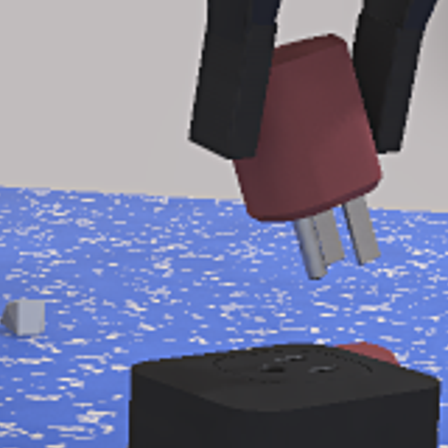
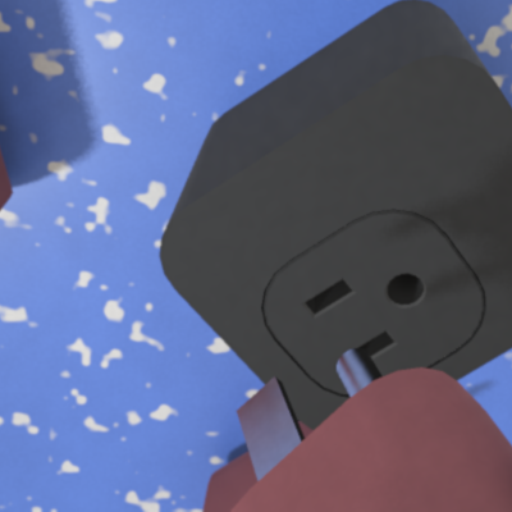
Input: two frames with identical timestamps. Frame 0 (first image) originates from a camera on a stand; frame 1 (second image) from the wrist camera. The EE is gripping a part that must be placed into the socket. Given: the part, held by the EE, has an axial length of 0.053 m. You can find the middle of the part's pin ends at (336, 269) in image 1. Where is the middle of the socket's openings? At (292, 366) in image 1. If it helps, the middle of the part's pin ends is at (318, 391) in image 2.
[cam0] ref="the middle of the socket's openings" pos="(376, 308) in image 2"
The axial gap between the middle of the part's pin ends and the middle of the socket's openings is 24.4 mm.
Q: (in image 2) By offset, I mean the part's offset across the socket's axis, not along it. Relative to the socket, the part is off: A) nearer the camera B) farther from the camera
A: A
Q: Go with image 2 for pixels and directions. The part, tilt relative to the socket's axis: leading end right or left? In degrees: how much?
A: 18° left
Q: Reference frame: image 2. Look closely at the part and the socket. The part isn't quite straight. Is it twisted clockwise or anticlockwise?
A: anticlockwise
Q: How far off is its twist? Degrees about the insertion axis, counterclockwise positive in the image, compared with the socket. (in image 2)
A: +2
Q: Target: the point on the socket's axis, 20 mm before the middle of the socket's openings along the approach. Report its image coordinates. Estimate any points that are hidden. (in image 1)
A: (296, 283)
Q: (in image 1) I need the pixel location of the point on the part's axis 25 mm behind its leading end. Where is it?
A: (308, 167)
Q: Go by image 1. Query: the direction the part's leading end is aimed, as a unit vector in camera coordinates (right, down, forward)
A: [0.27, 0.95, 0.15]
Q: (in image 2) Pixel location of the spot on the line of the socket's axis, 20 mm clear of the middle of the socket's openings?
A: (383, 390)
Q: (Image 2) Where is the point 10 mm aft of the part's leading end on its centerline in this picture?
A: (343, 443)
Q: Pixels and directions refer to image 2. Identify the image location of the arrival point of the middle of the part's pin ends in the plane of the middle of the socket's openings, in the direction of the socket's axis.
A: (321, 289)
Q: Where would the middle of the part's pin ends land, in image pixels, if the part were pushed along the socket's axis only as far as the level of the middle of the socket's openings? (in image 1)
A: (331, 371)
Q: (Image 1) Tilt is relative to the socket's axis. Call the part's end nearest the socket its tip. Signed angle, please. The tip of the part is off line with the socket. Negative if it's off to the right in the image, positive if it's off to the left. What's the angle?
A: -18°
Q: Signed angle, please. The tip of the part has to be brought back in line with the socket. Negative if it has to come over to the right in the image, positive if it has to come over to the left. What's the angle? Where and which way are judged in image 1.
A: 18°
